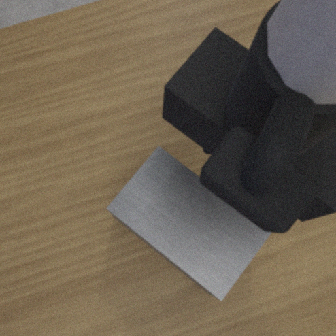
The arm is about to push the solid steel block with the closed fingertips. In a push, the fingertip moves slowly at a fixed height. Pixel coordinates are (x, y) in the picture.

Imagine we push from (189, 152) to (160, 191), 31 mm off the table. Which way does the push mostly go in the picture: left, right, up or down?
down

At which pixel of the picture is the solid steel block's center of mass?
(185, 224)

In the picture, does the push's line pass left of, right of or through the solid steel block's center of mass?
Left of it

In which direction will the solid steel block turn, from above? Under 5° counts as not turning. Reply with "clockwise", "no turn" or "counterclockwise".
counterclockwise
